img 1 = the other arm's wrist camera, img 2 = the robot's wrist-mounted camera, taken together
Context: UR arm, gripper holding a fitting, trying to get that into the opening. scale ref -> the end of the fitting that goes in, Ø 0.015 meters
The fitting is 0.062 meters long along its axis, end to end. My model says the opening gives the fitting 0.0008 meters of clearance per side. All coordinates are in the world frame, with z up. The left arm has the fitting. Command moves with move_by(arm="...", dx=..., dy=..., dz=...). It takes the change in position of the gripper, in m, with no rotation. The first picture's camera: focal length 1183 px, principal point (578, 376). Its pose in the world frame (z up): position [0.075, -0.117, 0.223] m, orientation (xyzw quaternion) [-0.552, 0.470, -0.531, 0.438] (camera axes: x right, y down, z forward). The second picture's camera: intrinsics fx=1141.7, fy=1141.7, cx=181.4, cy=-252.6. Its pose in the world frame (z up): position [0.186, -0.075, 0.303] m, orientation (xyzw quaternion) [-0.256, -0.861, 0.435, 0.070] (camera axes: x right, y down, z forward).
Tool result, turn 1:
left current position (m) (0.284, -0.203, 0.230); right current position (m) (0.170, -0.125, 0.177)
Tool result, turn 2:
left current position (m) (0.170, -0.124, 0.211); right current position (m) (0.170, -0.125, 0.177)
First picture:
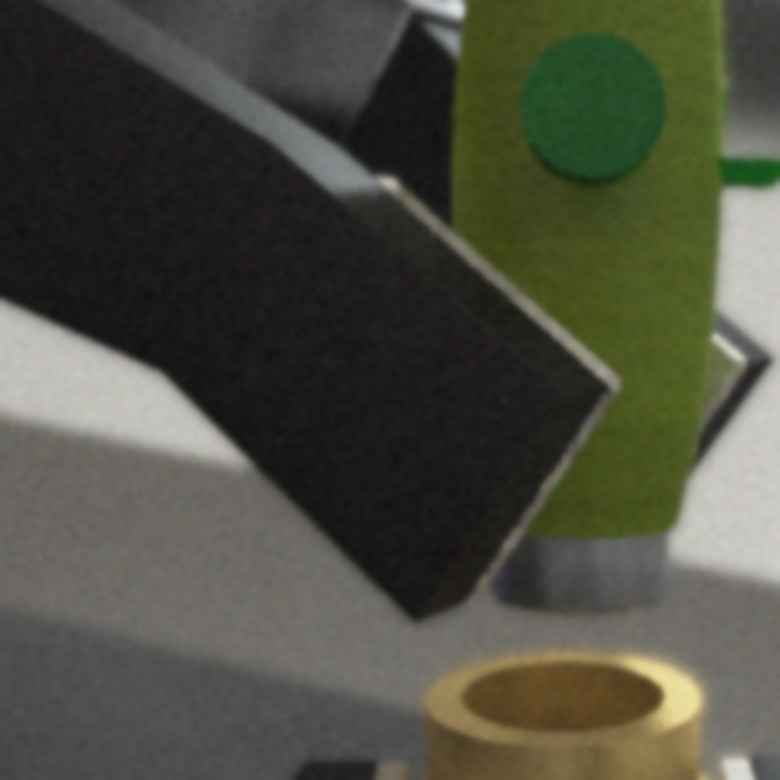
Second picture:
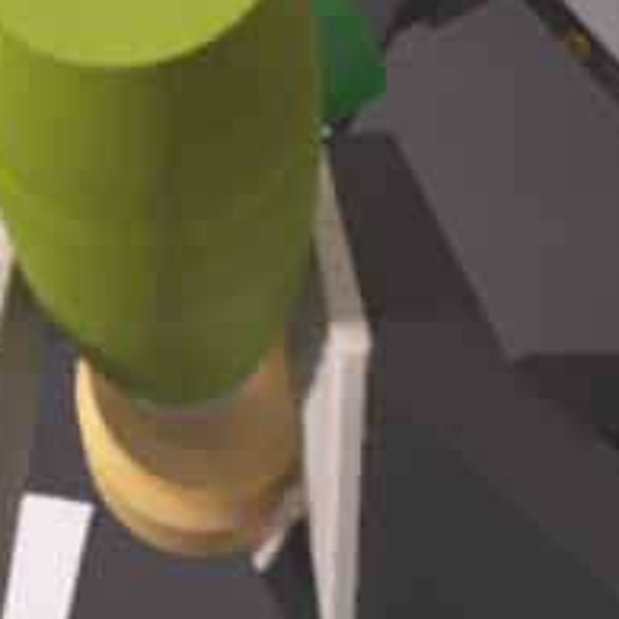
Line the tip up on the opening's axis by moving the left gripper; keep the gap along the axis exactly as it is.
move_by(arm="left", dx=-0.002, dy=0.001, dz=0.000)
